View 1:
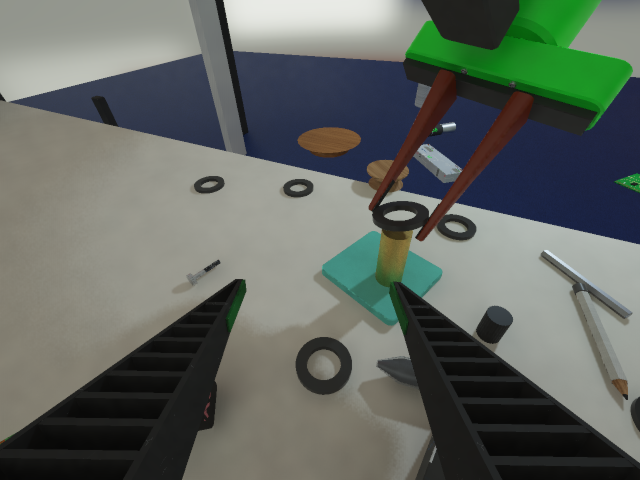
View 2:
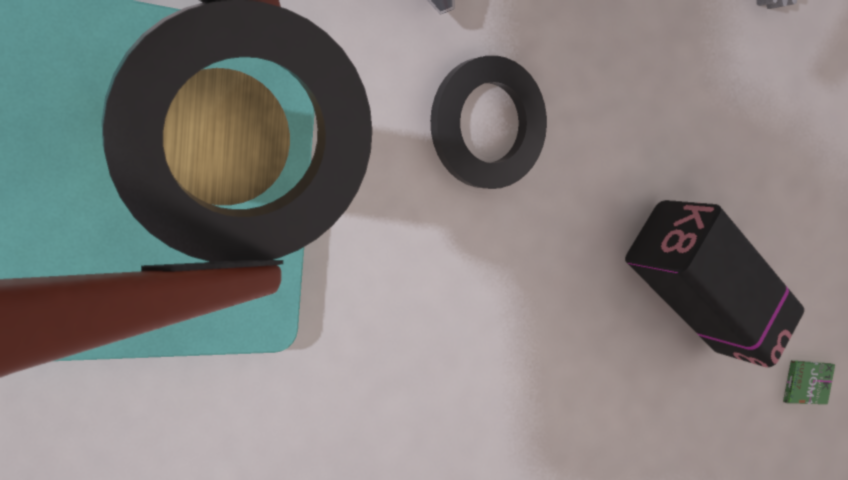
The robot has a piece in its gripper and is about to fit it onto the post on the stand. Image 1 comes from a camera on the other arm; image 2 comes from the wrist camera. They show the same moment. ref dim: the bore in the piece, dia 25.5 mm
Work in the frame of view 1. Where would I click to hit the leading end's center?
[400, 218]
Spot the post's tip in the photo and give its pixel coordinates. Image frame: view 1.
[397, 230]
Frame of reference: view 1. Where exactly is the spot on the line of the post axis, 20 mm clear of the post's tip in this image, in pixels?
[401, 209]
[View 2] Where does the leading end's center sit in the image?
[242, 134]
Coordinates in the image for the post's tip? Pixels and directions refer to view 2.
[224, 137]
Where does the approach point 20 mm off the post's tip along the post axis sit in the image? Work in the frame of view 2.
[254, 135]
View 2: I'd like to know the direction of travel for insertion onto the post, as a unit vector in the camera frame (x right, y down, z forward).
[-0.48, -0.11, 0.87]
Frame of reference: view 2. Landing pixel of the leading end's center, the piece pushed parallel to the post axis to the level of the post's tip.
[224, 135]
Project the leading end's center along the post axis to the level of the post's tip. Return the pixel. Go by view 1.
[397, 230]
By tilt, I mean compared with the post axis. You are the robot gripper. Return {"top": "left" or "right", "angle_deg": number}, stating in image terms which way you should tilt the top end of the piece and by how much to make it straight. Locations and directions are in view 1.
{"top": "right", "angle_deg": 10}
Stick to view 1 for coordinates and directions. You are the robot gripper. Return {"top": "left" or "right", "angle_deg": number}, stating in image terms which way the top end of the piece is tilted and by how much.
{"top": "left", "angle_deg": 10}
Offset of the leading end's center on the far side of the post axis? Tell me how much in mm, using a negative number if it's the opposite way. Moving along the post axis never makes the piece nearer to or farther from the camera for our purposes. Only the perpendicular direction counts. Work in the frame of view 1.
-0.2
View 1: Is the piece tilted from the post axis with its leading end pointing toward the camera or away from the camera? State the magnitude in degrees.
Toward, 7 degrees
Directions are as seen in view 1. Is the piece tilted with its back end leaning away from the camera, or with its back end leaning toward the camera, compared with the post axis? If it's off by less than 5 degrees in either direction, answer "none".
Away
